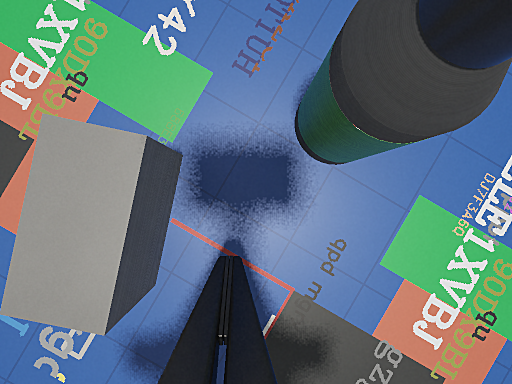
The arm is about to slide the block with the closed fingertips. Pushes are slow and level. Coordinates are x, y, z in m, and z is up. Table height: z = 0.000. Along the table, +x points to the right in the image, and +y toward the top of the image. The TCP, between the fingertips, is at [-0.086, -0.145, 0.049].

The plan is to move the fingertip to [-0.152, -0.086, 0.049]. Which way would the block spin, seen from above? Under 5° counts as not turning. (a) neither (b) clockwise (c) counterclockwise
c
